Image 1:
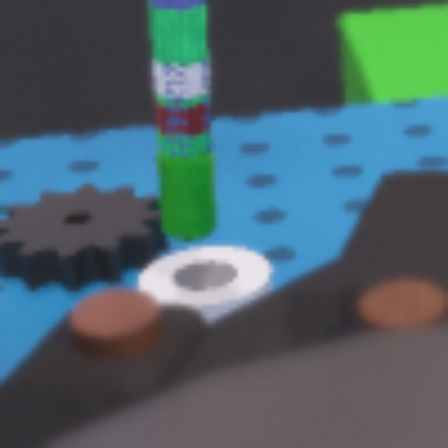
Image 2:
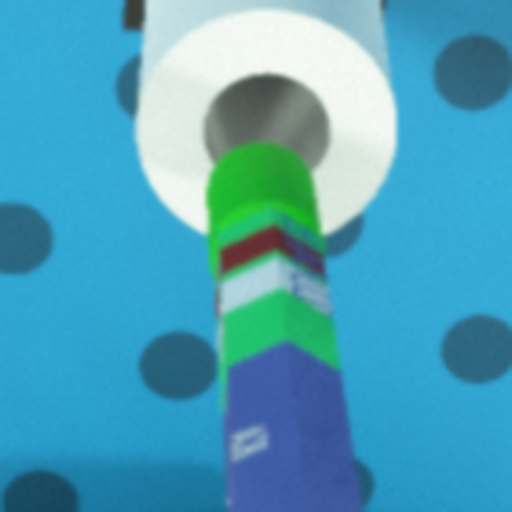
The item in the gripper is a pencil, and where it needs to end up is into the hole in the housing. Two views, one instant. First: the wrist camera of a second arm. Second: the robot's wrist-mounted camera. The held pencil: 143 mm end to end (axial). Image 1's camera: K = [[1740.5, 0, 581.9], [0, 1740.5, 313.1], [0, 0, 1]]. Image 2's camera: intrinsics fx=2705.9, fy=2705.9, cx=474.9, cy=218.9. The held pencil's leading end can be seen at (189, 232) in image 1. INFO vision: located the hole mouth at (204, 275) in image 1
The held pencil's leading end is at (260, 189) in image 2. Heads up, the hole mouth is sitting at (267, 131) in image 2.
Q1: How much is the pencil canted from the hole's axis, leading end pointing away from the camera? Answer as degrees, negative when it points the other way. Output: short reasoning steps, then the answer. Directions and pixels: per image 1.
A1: If it were straight, the pencil would be seen about 65° from end-on
It's seen about 66° from end-on
Its back end leans 66 - 65 = 1° away from the camera, so its leading end points towards the camera
Answer: -1
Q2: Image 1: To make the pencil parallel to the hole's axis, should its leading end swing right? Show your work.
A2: Leading end at (189, 232)
30 mm back along its center line: (179, 50)
If it were straight, that would be at (166, 52)
The difference has a component of 13.4 px right
At about 6.8 px/mm, that's 13.4 / 6.8 = 2.0 mm
Its back end leans asin(2.0 / 30) = 4° that way, so its leading end points left
Answer: yes
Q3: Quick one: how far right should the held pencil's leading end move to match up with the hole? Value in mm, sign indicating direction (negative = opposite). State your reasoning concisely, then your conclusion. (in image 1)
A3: Leading end at (189, 232), hole at (204, 275)
Gap along the axis ≈ 8.1 mm
Pushed straight in, it lands at (195, 277)
Its miss has a component of 9.2 px left
Scale that way ≈ 6.36 px/mm
Offset = 9.2 / 6.36 = 1.4 mm
Answer: 1.4
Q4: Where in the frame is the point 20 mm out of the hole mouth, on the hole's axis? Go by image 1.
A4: (190, 161)
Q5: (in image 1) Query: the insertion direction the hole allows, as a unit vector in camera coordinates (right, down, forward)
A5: [0.01, 0.88, 0.48]
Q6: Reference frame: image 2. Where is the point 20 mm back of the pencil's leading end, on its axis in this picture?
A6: (270, 292)
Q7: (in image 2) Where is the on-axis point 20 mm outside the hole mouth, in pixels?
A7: (270, 241)
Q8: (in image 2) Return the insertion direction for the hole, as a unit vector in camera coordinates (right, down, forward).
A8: [-0.08, -0.44, 0.90]
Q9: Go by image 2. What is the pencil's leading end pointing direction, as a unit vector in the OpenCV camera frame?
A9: [-0.11, -0.38, 0.92]
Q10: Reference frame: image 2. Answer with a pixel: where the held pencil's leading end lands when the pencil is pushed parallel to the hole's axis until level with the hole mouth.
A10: (259, 147)
